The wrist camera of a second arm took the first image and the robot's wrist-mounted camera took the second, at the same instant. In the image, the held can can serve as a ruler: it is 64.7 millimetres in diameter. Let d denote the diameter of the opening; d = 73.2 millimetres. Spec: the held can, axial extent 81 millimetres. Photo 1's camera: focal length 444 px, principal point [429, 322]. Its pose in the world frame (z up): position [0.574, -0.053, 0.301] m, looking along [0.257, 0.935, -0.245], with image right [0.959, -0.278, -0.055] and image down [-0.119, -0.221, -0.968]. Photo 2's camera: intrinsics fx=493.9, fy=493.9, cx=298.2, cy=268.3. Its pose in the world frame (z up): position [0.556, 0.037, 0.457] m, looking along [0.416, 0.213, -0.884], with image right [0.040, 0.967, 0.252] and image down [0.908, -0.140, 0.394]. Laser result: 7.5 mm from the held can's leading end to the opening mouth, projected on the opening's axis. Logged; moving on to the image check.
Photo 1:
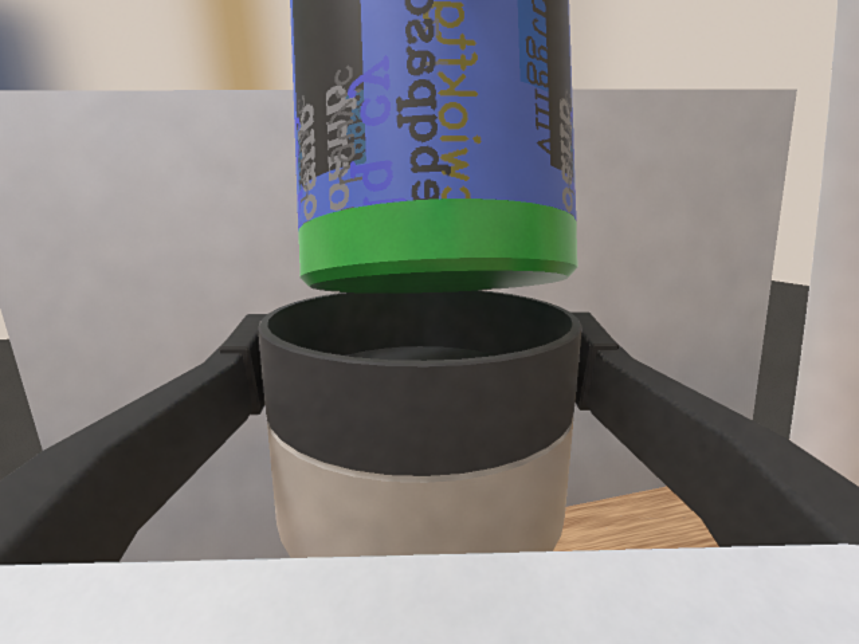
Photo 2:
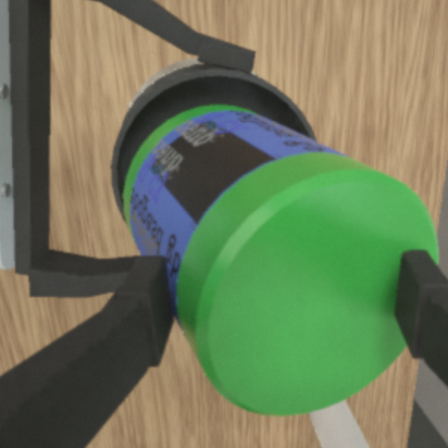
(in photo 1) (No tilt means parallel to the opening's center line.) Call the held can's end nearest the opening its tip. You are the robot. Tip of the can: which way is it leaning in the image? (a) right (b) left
a
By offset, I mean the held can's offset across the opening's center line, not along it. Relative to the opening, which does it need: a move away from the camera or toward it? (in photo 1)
away
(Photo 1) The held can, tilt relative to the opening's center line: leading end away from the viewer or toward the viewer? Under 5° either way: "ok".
toward
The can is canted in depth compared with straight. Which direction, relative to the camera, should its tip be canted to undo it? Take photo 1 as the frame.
Away from the camera
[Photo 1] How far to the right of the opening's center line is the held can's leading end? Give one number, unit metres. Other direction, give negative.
0.004
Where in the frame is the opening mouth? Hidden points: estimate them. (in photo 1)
[421, 312]
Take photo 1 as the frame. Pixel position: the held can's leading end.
[438, 284]
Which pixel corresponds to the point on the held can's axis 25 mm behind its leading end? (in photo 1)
[434, 182]
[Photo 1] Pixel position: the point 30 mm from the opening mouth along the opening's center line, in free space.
[420, 188]
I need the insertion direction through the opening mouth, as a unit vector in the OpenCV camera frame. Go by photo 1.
[0.00, 0.97, 0.25]
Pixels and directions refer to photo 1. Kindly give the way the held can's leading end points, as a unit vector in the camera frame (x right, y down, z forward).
[0.03, 1.00, 0.01]
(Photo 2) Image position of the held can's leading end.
[216, 197]
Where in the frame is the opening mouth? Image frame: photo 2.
[221, 181]
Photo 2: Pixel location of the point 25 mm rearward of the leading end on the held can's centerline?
[243, 222]
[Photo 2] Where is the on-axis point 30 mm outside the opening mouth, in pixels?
[231, 209]
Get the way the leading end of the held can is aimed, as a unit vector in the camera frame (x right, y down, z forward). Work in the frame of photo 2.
[-0.47, -0.43, 0.77]
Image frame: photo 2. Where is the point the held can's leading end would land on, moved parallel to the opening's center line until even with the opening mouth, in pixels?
[214, 191]
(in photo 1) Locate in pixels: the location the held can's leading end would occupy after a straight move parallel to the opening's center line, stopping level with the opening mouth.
[437, 314]
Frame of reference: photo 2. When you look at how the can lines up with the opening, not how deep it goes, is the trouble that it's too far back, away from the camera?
Yes
